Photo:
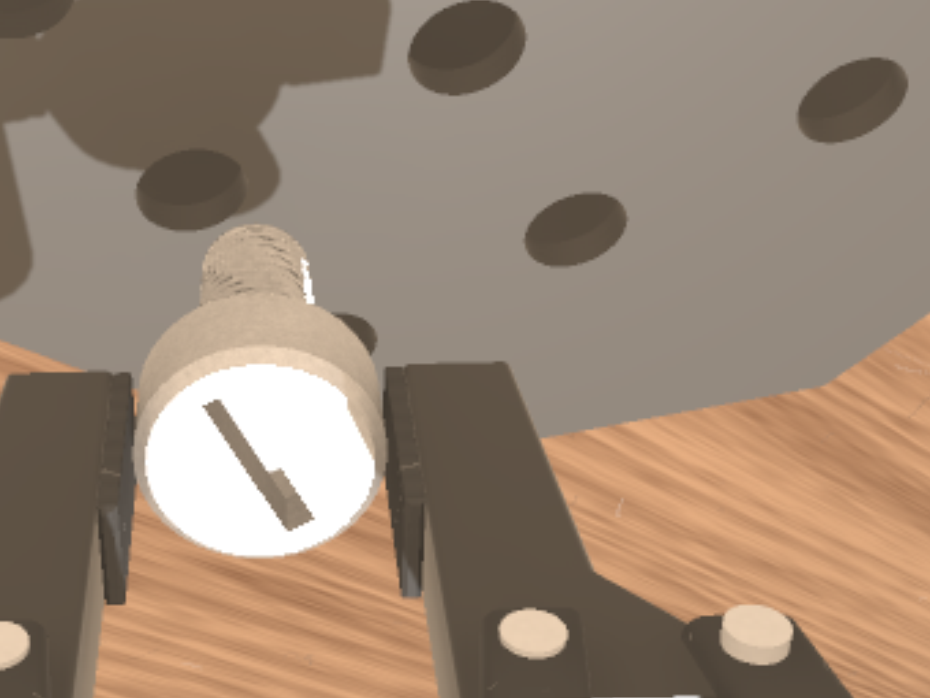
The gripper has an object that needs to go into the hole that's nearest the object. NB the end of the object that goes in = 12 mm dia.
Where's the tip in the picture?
(255, 270)

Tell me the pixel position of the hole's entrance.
(191, 191)

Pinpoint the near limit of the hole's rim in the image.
(183, 150)

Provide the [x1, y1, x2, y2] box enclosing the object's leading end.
[203, 222, 308, 316]

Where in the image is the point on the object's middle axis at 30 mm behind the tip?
(259, 417)

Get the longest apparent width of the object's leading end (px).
106 px

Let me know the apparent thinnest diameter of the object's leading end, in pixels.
94 px

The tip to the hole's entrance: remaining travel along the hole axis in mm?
12 mm

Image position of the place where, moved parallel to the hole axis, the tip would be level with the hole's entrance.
(241, 196)

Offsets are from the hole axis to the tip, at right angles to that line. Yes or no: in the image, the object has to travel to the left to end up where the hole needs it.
Yes

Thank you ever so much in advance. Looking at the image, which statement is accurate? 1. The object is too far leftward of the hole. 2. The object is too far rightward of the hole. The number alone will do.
2

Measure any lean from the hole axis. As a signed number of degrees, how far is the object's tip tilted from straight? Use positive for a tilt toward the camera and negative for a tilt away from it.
-21°

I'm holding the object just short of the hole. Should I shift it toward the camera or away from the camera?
I should shift it toward the camera.

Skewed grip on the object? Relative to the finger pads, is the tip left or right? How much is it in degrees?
0°

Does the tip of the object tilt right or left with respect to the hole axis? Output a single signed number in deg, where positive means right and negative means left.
+5

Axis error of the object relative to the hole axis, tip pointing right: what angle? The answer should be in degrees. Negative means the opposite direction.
+5
